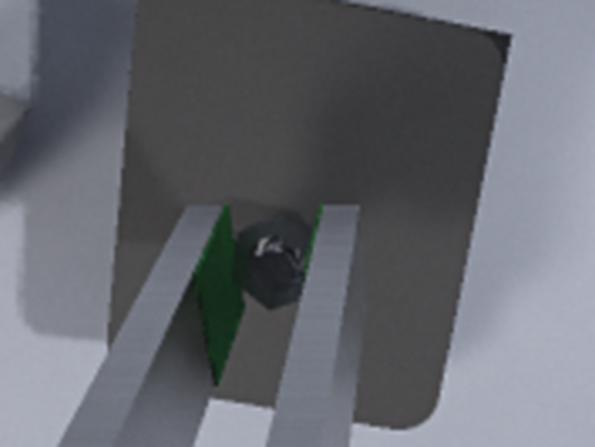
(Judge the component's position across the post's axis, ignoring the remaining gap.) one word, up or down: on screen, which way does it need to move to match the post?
down
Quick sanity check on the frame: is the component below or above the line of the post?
Above
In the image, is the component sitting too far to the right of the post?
Yes
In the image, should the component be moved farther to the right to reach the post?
No
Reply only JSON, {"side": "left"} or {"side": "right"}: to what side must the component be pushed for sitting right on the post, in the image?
{"side": "left"}
